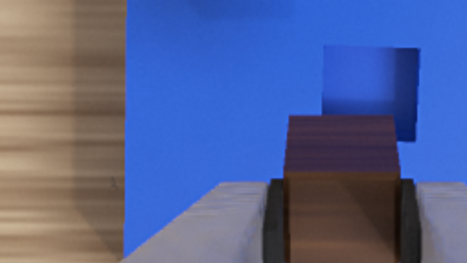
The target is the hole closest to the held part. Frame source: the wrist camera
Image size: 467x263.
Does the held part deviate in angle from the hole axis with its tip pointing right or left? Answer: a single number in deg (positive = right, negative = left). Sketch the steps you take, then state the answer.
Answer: Tip at (341, 163)
20 mm back along its center line: (341, 211)
If it were straight, that would be at (340, 207)
The difference has a component of 0.9 px right
At about 9.05 px/mm, that's 0.9 / 9.05 = 0.1 mm
Its tail end leans asin(0.1 / 20) = 0° that way
=> 0

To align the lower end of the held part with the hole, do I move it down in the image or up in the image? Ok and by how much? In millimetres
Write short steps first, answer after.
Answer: Tip at (341, 163), hole at (370, 93)
Gap along the axis ≈ 31.5 mm
Pushed straight in, it lands at (341, 108)
Its miss has a component of 14.8 px down in the image
Scale that way ≈ 6.95 px/mm
Offset = 14.8 / 6.95 = 2.1 mm
=> 2.1 mm up

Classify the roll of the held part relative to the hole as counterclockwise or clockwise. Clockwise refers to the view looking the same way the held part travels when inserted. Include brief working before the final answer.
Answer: Across its tip, its midline runs from (295, 163) to (386, 163)
Matched to the hole, that would run from (295, 161) to (386, 164)
So it's rolled about 2° counterclockwise
=> counterclockwise

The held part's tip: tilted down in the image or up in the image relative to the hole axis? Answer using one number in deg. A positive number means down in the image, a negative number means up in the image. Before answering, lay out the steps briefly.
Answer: Tip at (341, 163)
20 mm back along its center line: (341, 211)
If it were straight, that would be at (340, 207)
The difference has a component of 4.9 px down in the image
At about 8.72 px/mm, that's 4.9 / 8.72 = 0.6 mm
Its tail end leans asin(0.6 / 20) = 2° that way, so its tip points up in the image
=> -2

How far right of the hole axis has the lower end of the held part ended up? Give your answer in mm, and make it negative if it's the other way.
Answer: -4.1

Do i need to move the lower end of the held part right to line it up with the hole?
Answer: yes
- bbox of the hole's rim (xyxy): [320, 44, 420, 142]
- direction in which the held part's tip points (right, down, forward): [-0.01, -0.26, 0.97]
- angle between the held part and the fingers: 2°
